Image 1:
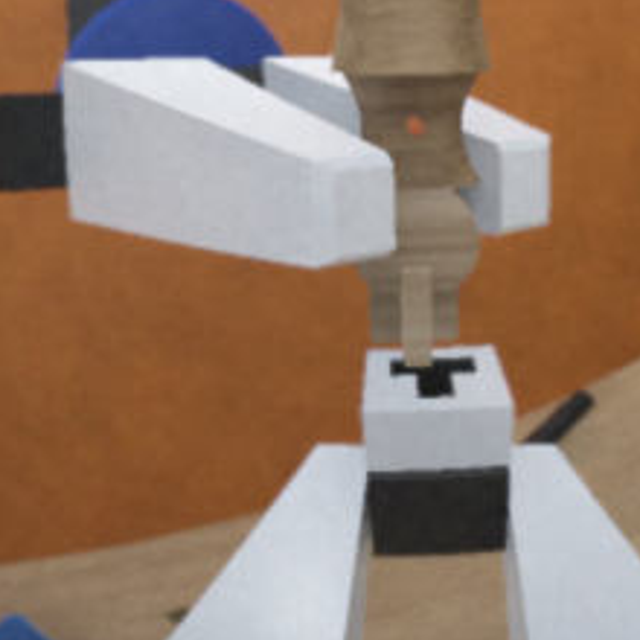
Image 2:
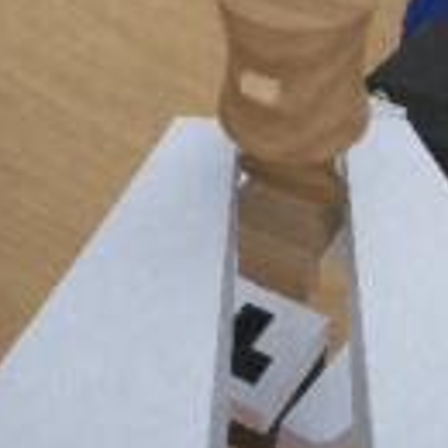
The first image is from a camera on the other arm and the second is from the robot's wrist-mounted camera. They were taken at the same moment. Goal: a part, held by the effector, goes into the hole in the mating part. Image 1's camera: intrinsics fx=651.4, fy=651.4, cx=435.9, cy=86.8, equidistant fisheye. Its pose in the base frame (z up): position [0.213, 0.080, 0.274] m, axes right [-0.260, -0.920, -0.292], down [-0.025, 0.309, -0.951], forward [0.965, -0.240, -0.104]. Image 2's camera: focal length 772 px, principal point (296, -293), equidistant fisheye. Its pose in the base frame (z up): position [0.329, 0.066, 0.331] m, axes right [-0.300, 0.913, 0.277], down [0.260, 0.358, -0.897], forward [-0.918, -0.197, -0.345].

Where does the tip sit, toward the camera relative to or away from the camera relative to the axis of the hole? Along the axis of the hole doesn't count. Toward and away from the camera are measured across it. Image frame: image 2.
away
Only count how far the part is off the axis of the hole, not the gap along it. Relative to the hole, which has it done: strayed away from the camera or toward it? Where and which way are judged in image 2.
away
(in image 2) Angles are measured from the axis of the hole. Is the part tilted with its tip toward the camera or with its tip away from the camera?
It's tilted 2.2° with its tip toward the camera.
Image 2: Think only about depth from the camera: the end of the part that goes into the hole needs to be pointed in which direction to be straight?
Away from the camera
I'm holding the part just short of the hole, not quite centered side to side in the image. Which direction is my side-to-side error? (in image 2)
Rightward.
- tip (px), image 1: (415, 346)
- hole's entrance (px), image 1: (434, 376)
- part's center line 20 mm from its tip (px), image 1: (412, 163)
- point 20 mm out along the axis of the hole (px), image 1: (431, 221)
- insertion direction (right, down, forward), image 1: [0.01, 1.00, 0.03]
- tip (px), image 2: (289, 267)
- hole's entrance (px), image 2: (238, 337)
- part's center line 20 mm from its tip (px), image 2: (292, 167)
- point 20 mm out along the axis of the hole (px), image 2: (230, 259)
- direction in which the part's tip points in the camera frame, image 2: [-0.02, 0.97, 0.23]
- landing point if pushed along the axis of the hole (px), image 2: (289, 297)
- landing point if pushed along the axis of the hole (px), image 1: (417, 412)
